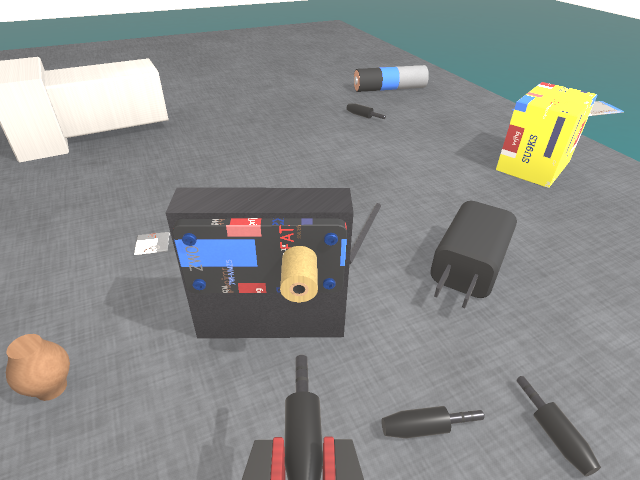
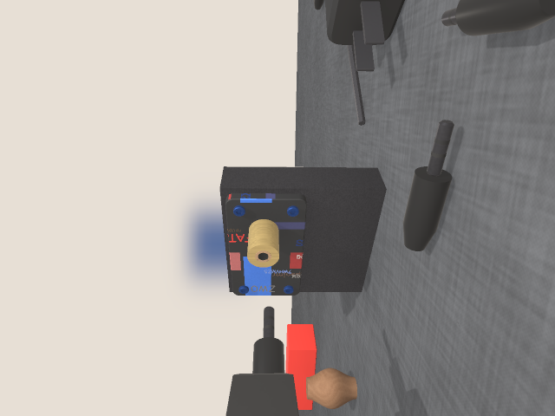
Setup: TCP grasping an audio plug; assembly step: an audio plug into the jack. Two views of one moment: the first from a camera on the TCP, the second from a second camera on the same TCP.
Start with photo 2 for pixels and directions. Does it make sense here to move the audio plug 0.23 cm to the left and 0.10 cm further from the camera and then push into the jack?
Yes. It's already straight, so go ahead.
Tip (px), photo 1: (301, 357)
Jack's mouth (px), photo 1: (299, 289)
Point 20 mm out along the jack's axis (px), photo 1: (298, 337)
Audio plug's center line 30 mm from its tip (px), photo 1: (303, 463)
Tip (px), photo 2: (269, 308)
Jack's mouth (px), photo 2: (263, 256)
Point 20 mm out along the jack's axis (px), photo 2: (262, 298)
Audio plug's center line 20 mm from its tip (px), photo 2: (268, 364)
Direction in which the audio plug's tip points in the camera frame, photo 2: [-0.01, -0.60, 0.80]
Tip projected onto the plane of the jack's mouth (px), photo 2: (269, 254)
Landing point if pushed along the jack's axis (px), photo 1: (302, 294)
